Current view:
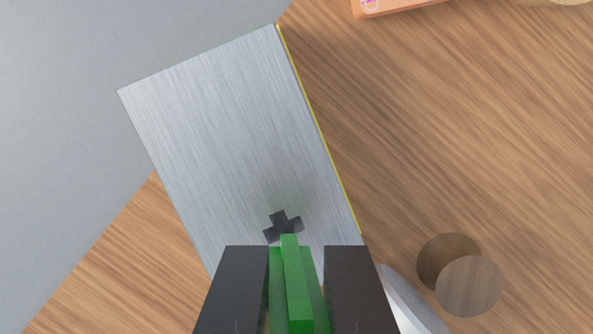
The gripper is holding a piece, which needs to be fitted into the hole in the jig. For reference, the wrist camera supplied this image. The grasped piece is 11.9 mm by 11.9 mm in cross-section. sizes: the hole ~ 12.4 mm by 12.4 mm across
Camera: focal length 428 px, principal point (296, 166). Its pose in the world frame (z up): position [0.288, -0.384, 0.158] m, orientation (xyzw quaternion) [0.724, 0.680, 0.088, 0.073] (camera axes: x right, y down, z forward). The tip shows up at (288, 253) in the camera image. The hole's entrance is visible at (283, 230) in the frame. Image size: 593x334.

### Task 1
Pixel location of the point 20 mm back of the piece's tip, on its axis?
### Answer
(293, 286)
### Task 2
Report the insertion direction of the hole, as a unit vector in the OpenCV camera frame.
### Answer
[-0.03, -0.23, 0.97]
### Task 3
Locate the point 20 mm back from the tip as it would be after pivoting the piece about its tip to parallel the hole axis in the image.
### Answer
(289, 288)
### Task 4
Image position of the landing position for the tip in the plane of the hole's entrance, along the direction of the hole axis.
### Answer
(288, 240)
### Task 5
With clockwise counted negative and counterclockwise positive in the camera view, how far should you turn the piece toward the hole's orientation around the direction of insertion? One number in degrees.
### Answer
+22°
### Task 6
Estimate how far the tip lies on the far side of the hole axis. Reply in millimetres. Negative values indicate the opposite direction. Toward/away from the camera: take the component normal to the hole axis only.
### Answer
+3.4
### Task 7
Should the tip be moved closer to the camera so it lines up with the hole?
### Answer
yes
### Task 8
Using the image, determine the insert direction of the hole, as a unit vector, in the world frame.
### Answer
[0.00, 0.00, -1.00]
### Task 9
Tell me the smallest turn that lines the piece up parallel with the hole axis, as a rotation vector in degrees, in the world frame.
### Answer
[3, 1, 0]
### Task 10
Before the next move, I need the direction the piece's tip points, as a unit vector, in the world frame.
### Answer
[0.02, -0.05, -1.00]
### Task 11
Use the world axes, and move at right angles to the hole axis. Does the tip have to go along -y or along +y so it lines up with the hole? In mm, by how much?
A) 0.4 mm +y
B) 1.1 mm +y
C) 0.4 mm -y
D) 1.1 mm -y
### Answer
D
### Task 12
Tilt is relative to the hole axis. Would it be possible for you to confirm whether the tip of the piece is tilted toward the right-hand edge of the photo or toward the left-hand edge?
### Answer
It is tilted toward the left-hand edge.
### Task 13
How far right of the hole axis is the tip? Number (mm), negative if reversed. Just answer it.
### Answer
+1.3
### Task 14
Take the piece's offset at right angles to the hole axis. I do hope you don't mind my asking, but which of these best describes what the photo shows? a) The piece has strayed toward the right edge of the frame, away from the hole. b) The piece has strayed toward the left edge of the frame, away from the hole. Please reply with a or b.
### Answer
a
